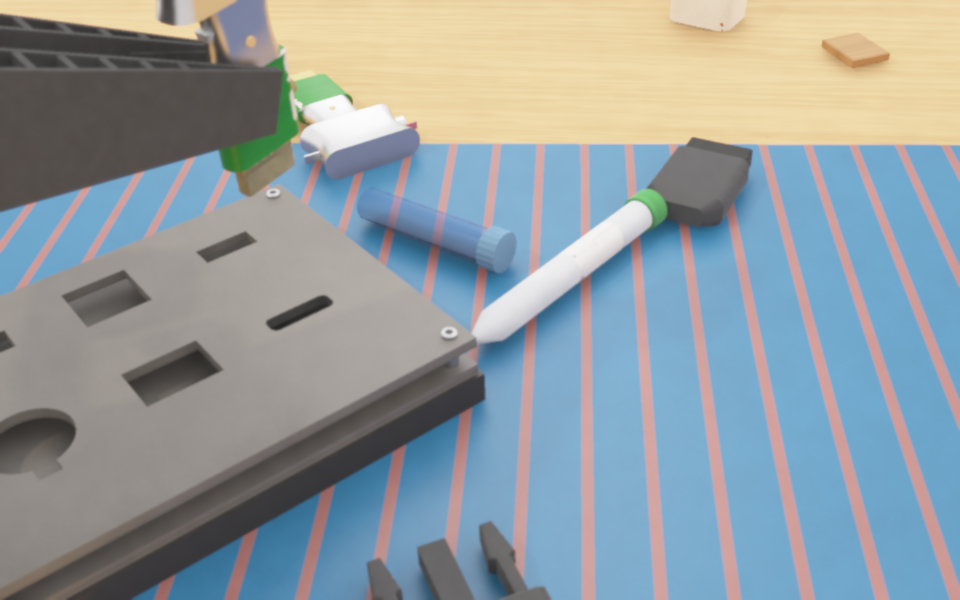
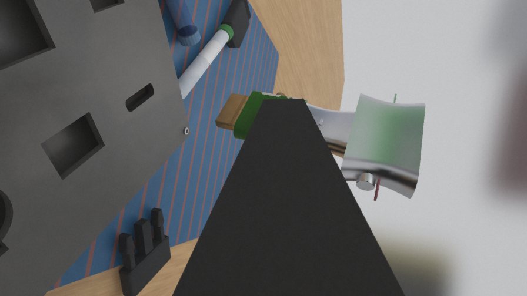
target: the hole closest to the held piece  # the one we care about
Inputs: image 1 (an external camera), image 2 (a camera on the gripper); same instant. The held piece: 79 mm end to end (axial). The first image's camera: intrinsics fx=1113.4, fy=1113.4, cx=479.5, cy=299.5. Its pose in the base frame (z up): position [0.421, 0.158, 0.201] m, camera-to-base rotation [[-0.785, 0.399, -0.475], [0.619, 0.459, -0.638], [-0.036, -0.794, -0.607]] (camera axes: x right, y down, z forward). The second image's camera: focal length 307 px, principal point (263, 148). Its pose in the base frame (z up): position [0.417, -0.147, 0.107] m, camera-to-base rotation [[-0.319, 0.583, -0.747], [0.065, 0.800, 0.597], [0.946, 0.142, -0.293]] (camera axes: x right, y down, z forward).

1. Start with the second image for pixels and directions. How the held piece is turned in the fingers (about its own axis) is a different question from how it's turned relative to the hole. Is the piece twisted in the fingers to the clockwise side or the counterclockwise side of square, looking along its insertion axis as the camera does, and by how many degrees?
the counterclockwise side, 16.3 degrees
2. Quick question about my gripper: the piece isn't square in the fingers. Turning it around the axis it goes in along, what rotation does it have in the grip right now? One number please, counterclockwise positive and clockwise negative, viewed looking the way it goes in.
16.3°
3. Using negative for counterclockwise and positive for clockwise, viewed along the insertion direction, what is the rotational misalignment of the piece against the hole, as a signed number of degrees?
-16.4°
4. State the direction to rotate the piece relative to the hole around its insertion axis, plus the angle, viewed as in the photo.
clockwise, 16.4°
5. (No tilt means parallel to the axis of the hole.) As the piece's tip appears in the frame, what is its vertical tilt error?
Tip tilted up
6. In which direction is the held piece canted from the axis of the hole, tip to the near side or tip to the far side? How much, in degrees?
Far side, 0.7 degrees
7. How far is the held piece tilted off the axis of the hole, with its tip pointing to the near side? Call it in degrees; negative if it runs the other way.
-0.7
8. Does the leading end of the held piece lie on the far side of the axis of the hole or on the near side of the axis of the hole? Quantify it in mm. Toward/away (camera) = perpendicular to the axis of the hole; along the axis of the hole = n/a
Near side, 2 mm
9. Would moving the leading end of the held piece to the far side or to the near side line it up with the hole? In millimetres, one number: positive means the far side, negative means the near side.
2
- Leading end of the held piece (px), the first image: (267, 178)
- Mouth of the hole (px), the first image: (299, 312)
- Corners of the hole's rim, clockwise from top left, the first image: (262, 321), (324, 293), (336, 303), (274, 332)
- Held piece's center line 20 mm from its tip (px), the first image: (254, 114)
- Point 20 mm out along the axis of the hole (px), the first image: (290, 256)
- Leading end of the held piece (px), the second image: (224, 109)
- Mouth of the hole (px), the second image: (140, 97)
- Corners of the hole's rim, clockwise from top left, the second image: (124, 101), (151, 81), (154, 93), (129, 113)
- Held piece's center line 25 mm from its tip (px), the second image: (278, 120)
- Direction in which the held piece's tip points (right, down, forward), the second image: [-0.93, -0.21, 0.30]
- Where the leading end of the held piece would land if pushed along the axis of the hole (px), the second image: (137, 99)
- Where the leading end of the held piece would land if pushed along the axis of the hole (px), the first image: (292, 316)
